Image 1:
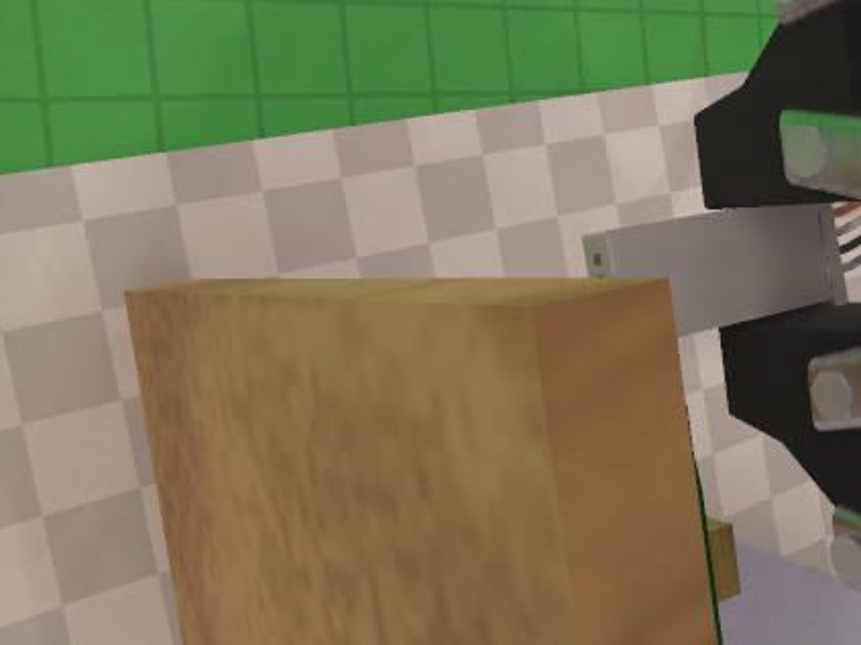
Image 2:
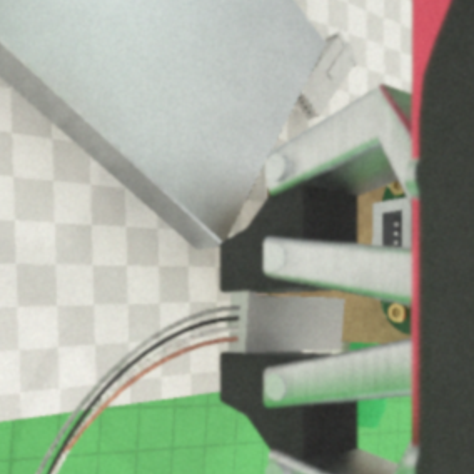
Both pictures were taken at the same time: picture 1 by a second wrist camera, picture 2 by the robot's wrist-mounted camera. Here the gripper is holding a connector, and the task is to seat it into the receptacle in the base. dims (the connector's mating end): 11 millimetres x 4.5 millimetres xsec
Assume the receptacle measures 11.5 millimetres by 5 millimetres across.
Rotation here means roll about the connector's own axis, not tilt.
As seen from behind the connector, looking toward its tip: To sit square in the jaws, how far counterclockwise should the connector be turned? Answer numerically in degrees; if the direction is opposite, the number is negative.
5.1
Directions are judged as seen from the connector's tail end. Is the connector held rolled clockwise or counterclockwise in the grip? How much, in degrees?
5.1° clockwise
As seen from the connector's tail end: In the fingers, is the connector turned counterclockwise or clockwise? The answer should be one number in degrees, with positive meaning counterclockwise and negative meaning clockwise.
-5.1
